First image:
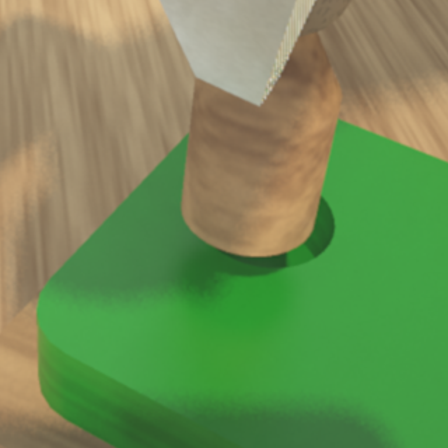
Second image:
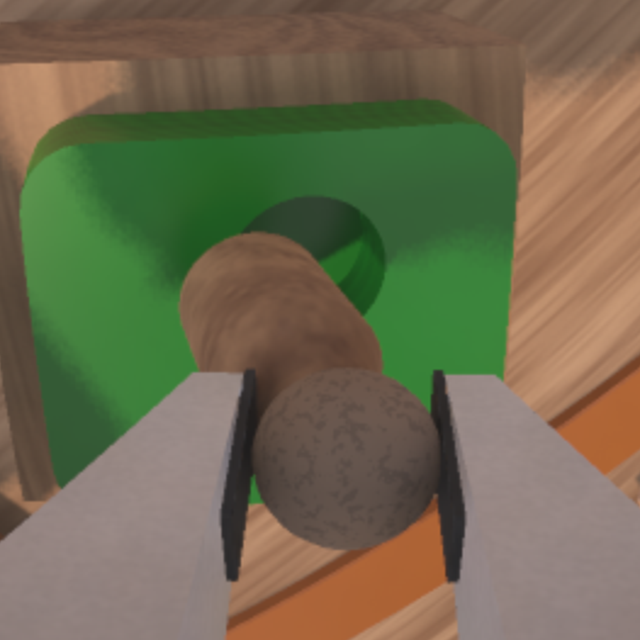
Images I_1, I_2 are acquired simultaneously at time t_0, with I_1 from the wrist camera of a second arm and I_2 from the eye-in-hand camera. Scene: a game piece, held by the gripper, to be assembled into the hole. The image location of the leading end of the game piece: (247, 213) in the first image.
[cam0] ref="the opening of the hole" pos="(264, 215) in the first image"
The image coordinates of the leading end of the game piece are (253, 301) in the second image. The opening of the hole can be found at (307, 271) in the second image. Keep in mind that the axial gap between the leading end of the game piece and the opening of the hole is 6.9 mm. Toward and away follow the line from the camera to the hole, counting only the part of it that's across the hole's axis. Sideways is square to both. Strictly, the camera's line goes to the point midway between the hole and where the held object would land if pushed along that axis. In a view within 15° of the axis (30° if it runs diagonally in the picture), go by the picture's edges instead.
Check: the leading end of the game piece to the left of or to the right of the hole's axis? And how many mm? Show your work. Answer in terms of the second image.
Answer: Leading end at (253, 301), hole at (307, 271)
Gap along the axis ≈ 6.9 mm
Pushed straight in, it lands at (244, 277)
Its miss has a component of 60.5 px to the left
Scale that way ≈ 8.04 px/mm
Offset = 60.5 / 8.04 = 7.5 mm
=> left, 7.5 mm
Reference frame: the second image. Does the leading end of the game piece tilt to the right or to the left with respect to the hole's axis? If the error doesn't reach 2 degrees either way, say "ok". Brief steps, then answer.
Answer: Leading end at (253, 301)
30 mm back along its center line: (329, 429)
If it were straight, that would be at (308, 443)
The difference has a component of 24.4 px to the right
At about 11.35 px/mm, that's 24.4 / 11.35 = 2.1 mm
Its tail end leans asin(2.1 / 30) = 4° that way, so its leading end points to the left
=> left
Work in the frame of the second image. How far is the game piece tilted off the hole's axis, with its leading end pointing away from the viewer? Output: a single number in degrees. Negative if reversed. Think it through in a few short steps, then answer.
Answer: Leading end at (253, 301)
30 mm back along its center line: (329, 429)
If it were straight, that would be at (308, 443)
The difference has a component of 3.4 px toward the viewer
At about 9.0 px/mm, that's 3.4 / 9.0 = 0.4 mm
Its tail end leans asin(0.4 / 30) = 1° that way, so its leading end points away from the viewer
=> 1
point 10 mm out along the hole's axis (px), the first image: (275, 162)
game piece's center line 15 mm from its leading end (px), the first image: (263, 118)
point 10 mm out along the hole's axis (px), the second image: (326, 305)
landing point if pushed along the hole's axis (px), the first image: (240, 249)
